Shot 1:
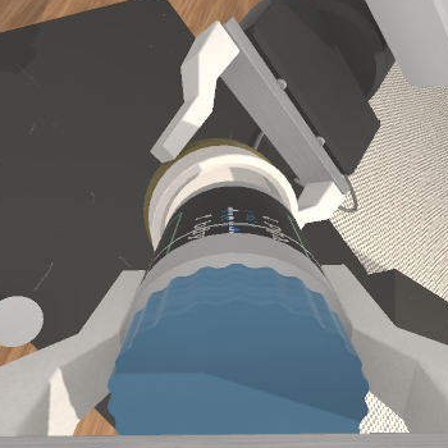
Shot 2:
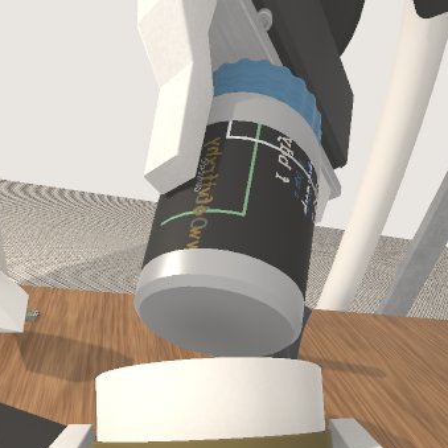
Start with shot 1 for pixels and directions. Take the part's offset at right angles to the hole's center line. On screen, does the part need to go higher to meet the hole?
No
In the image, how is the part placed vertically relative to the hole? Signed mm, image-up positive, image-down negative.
+1 mm
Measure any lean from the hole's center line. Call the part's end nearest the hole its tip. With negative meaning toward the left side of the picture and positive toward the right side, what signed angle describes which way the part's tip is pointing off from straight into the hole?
+16°
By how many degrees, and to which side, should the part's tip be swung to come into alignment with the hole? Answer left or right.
16 degrees, left
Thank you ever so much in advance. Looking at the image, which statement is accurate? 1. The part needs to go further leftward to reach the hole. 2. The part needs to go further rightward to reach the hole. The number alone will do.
2
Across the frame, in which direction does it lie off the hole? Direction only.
left
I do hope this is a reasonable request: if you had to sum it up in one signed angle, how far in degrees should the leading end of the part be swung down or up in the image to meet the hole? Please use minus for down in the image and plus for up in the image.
+3°
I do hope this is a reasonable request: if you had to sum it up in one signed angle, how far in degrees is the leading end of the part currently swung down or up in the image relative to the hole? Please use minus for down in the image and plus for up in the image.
-3°
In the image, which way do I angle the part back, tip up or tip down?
Tip up
